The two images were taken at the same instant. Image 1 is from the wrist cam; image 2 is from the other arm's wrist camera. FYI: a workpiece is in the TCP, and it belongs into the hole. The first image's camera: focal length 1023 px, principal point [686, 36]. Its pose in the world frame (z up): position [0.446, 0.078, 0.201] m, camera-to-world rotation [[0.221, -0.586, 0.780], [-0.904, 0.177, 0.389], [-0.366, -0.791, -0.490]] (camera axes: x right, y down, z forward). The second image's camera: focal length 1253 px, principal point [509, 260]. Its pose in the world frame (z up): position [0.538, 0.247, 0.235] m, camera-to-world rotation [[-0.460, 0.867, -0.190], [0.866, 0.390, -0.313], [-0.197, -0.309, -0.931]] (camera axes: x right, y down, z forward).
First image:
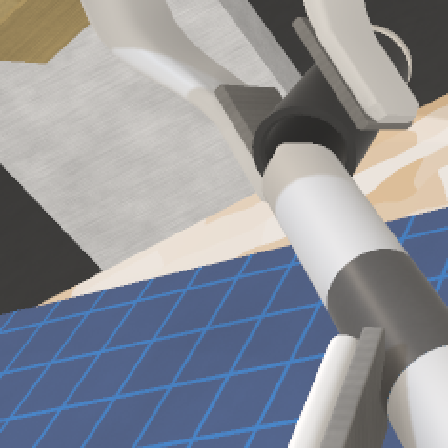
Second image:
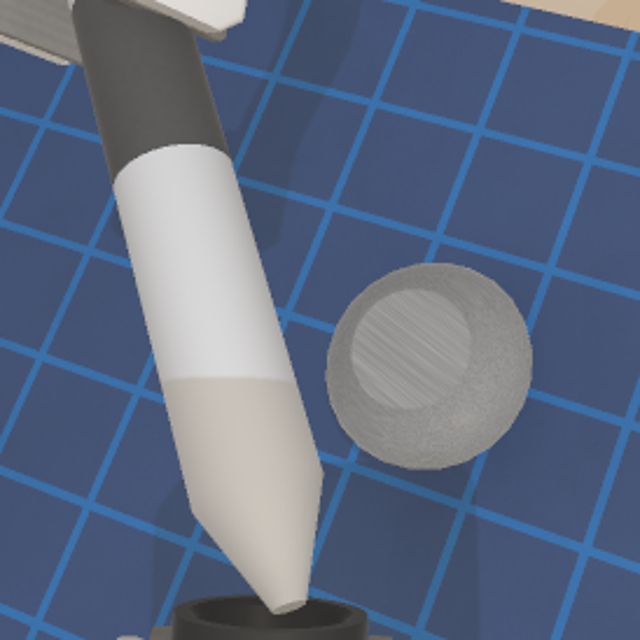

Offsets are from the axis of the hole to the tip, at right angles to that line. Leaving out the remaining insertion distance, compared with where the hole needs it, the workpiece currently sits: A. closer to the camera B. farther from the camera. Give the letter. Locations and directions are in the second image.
A

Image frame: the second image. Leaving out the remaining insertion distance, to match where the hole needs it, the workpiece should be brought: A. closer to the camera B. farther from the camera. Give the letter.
B

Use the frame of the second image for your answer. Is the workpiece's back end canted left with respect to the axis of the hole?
Yes

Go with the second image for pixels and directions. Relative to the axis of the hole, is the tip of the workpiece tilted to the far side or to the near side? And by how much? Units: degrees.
Near side, 25°

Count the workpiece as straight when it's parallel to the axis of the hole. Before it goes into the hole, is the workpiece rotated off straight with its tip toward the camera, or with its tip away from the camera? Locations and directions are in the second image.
It's rotated with its tip toward the camera.

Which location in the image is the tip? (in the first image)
[284, 151]

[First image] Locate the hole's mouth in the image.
[304, 153]

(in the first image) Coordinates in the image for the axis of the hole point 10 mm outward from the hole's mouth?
[285, 179]

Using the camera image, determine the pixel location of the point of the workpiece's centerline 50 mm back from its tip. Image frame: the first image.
[383, 304]

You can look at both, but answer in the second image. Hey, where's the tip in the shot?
[289, 607]

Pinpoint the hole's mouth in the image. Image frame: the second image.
[272, 611]

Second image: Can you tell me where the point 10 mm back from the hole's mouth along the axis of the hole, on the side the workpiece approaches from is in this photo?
[280, 499]

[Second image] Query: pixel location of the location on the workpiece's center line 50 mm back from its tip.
[166, 151]

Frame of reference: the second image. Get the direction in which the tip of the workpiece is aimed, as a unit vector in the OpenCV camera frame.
[0.33, 0.84, -0.42]

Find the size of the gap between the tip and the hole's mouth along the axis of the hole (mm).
0.9 mm

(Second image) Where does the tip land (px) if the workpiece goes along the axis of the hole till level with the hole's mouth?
[288, 618]

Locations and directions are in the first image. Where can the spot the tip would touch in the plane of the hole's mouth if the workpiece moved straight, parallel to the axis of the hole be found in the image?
[286, 149]
